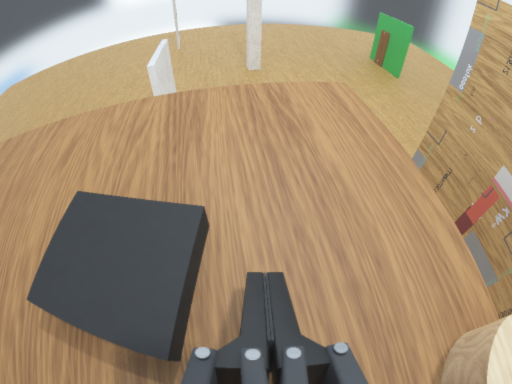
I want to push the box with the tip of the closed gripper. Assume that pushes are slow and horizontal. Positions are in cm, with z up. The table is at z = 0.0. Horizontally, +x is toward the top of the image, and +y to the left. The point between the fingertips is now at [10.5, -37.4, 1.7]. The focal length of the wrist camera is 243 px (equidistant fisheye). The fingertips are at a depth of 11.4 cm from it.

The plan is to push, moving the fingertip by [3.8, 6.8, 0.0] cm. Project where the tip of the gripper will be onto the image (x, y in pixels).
[151, 222]

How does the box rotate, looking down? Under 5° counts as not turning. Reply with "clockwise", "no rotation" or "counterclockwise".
counterclockwise
